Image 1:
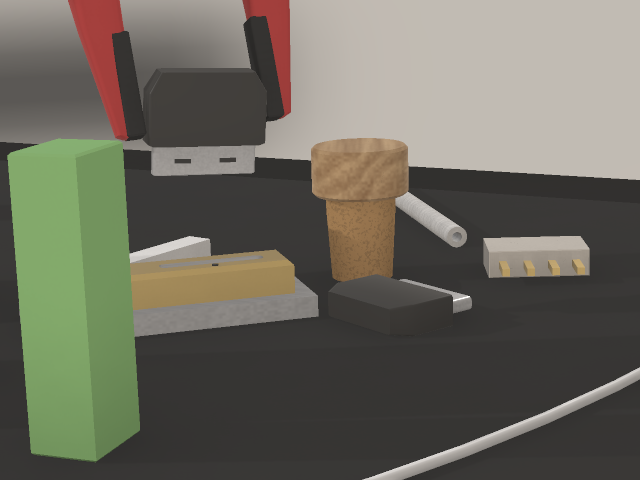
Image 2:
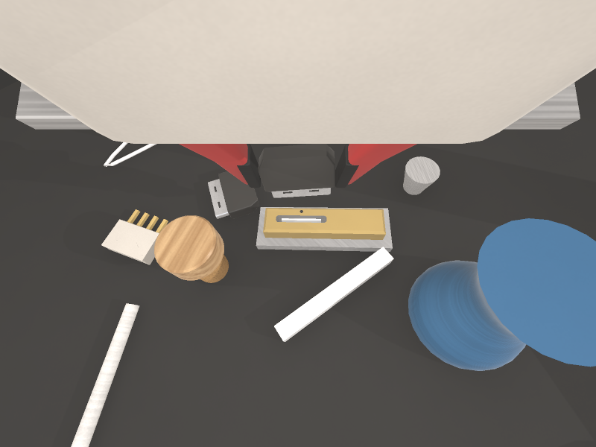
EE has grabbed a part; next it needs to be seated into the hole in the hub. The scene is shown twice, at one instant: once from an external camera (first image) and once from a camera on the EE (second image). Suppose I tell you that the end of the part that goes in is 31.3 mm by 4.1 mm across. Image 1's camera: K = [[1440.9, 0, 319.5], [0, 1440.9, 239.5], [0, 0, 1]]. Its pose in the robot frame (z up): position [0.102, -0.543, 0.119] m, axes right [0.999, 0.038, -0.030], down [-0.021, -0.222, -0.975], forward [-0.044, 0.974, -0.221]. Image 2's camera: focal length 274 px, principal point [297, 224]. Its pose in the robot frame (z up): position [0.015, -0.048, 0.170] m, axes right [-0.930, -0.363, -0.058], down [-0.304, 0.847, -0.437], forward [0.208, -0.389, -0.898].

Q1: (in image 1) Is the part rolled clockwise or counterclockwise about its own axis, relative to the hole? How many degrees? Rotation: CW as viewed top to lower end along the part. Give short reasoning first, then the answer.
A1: Across its lower end, its midline runs from [151, 174] to [253, 171]
Matched to the hole, that would run from [151, 174] to [253, 172]
So it's rolled about 2° counterclockwise
=> 2° counterclockwise
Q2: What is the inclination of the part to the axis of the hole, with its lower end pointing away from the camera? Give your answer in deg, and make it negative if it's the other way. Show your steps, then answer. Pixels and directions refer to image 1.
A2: If it were straight, the part would be seen about 80° from end-on
It's seen about 77° from end-on
Its top leans 80 - 77 = 3° closer to the camera, so its lower end points farther from the camera
=> 3
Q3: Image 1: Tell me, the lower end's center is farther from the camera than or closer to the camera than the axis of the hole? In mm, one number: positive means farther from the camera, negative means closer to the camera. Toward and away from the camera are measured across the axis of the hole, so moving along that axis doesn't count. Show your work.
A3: Image 1: lower end at [203, 173], hole at [211, 261]
Image 2: lower end at [301, 193], hole at [301, 218]
Let g be the gap along the axis, d the offset away from image 1's camera, and s the offset to the right in image 1
s ≈ -1.2 mm
In image 1 it looks 26.4 mm out along the axis: 0.97 g + 0.23 d = 26.4
In image 2 it looks 13.6 mm out along the axis: 0.46 g - 0.84 d + 0.29 s = 13.6
Solving: g = 27.6 mm, d = -1.5 mm
=> -1.5
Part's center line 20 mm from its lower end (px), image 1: [205, 107]
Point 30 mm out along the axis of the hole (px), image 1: [206, 164]
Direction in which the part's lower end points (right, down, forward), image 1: [-0.05, 0.96, 0.27]
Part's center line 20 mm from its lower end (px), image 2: [297, 168]
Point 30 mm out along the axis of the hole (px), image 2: [298, 193]
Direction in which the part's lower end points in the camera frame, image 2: [0.12, 0.50, 0.86]
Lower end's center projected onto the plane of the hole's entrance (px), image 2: [303, 217]
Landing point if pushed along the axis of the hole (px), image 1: [207, 263]
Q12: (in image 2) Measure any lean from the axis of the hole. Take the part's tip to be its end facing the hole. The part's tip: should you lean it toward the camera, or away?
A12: away
